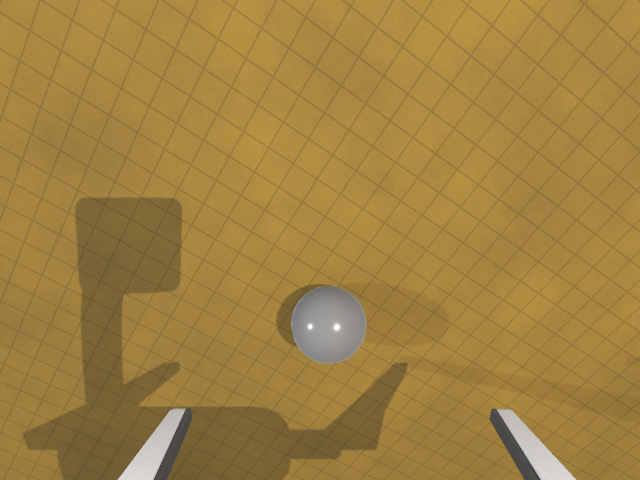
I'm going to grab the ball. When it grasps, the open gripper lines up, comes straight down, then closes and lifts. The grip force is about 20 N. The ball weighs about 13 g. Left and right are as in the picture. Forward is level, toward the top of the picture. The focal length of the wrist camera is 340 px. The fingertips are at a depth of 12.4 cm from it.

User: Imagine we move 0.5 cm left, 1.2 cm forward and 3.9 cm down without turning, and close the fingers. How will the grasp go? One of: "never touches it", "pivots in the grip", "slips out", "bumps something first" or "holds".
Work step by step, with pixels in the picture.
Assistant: Open fingertips: (207, 324) and (444, 326)
Their height above the table: 1.9 cm
Way in: clear.
The fingers overlap it by 1.6 cm from their tips.
Width at the pads: 3.4 cm
Once gripped, the pads press on it about 10° from head-on.
Weight: about 13 g
Center of mass: (328, 323), 0.0 cm horizontally from the middle of where it's gripped
The pads can hold that.
Answer: holds

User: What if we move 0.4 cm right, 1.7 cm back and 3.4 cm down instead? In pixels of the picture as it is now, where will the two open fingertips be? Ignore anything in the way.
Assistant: (230, 382) and (459, 383)

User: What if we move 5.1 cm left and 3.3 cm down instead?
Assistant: (103, 355) and (343, 356)

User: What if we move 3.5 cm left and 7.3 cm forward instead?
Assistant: (40, 218) and (412, 221)

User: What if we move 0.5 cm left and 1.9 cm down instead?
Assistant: (196, 376) and (457, 377)

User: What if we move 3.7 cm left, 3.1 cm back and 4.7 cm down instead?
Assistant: (159, 387) and (367, 387)

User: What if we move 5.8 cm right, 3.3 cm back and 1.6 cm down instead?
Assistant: (345, 441) and (590, 441)

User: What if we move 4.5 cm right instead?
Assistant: (315, 412) and (610, 412)

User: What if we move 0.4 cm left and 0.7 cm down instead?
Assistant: (188, 398) and (472, 399)
